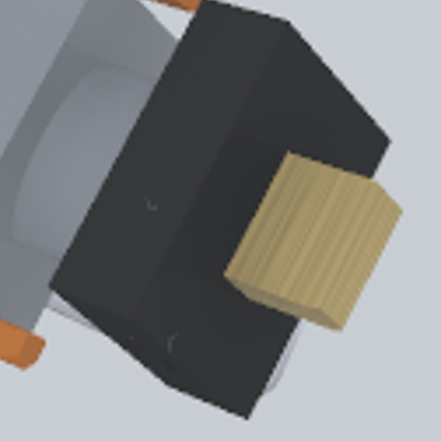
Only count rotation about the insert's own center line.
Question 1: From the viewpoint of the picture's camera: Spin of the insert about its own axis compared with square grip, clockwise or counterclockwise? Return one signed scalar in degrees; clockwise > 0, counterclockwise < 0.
7
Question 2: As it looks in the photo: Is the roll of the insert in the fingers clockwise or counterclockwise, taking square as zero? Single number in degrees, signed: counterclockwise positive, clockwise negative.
-7
